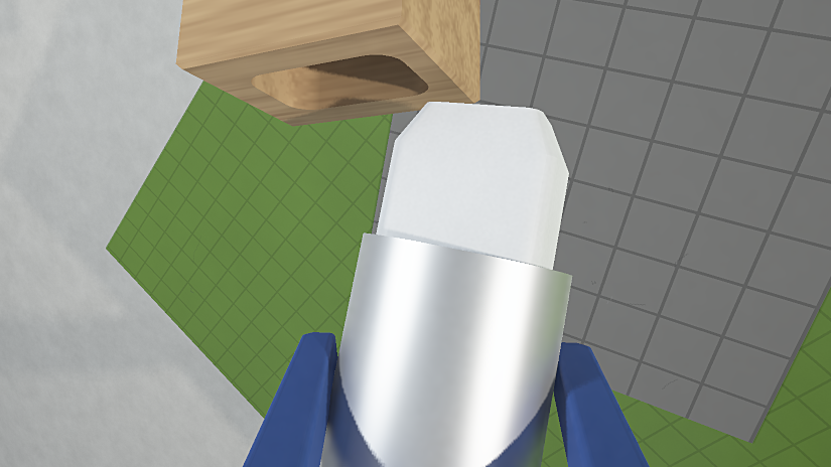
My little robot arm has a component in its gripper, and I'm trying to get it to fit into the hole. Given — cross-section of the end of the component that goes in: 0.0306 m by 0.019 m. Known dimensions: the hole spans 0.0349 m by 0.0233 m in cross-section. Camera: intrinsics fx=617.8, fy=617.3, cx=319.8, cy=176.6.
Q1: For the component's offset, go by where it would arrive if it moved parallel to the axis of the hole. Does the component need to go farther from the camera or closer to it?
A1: Farther from the camera, by 5.6 mm.
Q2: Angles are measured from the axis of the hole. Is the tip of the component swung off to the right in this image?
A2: Yes.
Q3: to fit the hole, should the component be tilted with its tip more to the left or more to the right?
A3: left
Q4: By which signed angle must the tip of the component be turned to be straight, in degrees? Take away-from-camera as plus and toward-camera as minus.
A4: +5°
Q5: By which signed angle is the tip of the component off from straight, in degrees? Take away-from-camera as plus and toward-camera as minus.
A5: -5°
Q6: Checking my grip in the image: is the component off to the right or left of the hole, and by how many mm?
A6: Right, 30.1 mm
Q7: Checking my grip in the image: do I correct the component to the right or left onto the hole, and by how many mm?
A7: Left, 30.1 mm
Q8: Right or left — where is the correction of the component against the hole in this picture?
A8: Left
